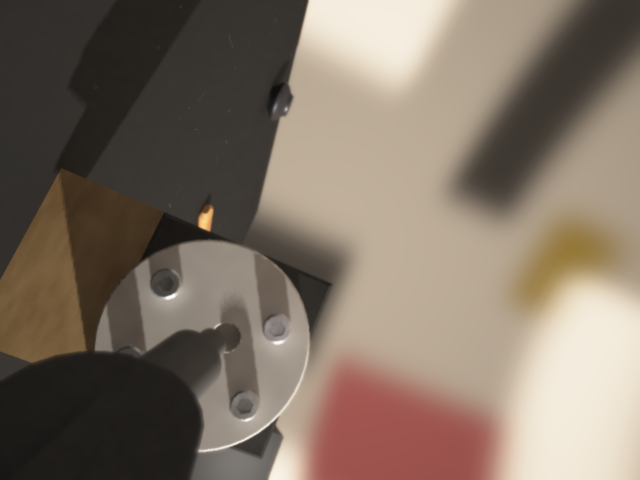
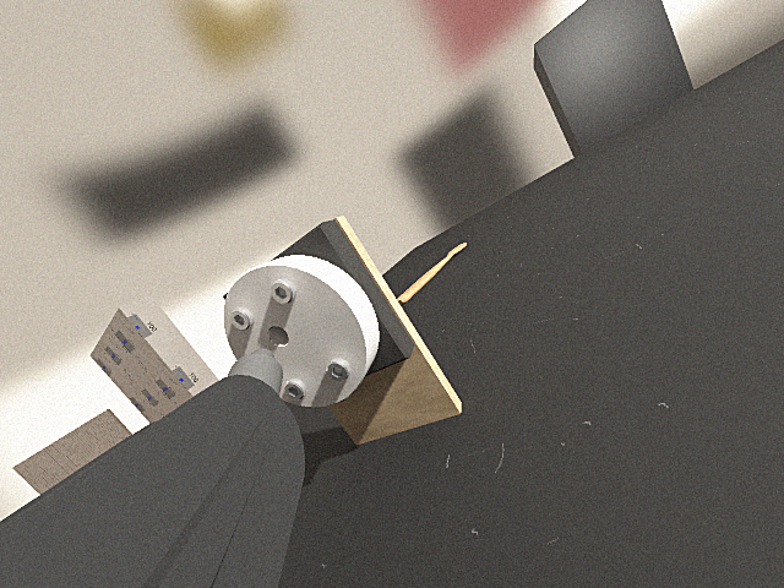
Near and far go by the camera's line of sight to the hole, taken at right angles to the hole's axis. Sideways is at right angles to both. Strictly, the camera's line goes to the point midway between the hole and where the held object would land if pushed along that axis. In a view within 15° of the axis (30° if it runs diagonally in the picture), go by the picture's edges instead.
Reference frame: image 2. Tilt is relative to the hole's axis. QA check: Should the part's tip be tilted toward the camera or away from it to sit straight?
The tip should be tilted 23° toward the camera.
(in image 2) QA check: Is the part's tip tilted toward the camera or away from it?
The tip is tilted 23° away from the camera.
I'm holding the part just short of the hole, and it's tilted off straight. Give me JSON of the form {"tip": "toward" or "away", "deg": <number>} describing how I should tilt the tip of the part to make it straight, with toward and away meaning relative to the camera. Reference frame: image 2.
{"tip": "toward", "deg": 23}
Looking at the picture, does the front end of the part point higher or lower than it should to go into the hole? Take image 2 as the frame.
higher
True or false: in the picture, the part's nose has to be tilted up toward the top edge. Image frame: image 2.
False
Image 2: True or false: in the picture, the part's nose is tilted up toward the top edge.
True
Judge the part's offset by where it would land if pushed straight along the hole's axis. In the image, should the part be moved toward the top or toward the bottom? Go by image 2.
Top
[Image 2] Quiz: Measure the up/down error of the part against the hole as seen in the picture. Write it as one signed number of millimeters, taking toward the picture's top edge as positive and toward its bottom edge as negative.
-2.0 mm
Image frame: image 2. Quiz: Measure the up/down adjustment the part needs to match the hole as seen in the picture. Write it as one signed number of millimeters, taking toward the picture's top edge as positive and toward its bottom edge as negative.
+2.0 mm
